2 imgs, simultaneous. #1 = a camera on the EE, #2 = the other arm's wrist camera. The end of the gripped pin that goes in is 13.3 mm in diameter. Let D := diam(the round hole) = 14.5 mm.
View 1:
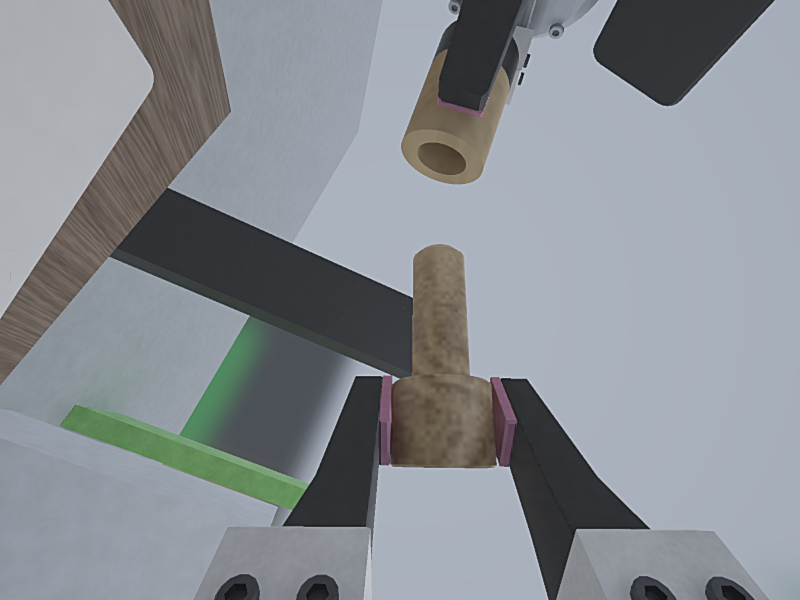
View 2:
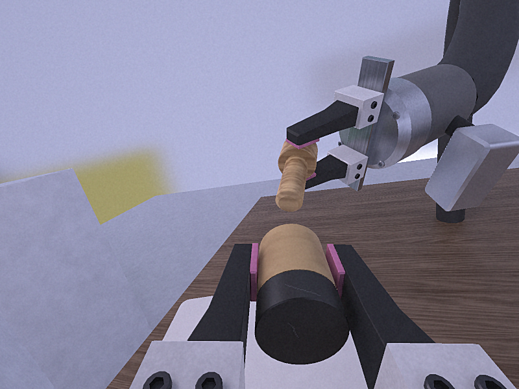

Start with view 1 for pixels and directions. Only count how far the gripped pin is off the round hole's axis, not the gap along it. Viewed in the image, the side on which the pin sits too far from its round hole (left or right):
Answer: Right
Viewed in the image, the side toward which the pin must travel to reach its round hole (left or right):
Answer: Left
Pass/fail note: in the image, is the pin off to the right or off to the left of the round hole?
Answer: Off to the right
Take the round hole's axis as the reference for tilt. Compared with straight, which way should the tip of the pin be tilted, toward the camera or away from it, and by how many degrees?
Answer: Toward the camera, 14°
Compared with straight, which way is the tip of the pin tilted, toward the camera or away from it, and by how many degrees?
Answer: Away from the camera, 14°
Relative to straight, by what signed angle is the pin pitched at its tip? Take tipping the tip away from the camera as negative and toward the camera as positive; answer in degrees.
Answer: -14°
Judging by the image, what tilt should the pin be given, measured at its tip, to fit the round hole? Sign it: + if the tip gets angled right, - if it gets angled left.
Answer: 17°
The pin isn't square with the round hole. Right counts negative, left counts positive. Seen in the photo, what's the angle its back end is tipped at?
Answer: -17°
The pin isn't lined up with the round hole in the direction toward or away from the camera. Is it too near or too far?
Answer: Too near
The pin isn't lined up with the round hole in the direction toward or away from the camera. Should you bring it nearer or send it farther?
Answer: Farther
